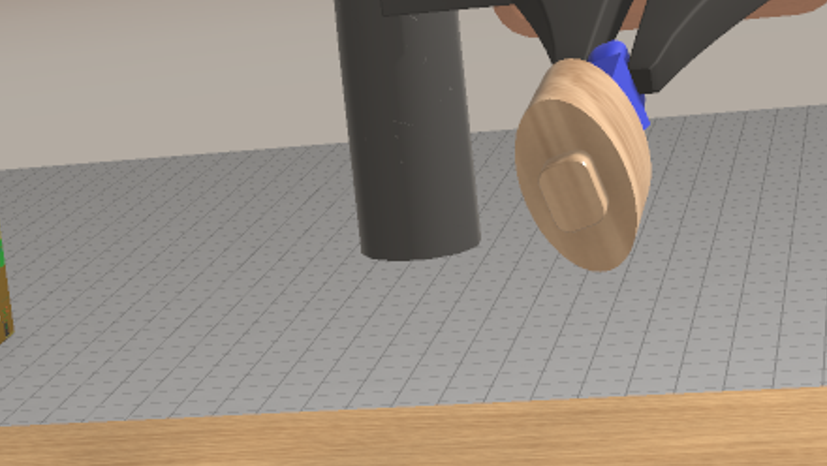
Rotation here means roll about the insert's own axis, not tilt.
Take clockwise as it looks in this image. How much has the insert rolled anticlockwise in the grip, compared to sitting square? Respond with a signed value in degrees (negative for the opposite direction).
16
